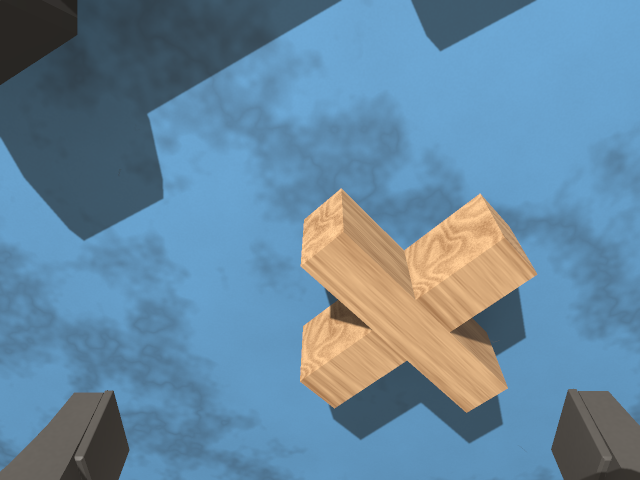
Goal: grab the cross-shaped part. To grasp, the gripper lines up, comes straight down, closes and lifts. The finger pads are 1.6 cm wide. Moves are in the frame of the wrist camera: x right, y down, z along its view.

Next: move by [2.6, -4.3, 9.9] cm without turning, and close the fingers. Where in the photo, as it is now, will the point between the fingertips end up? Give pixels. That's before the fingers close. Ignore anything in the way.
[401, 211]

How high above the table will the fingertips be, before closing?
0.9 cm

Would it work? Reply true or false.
false
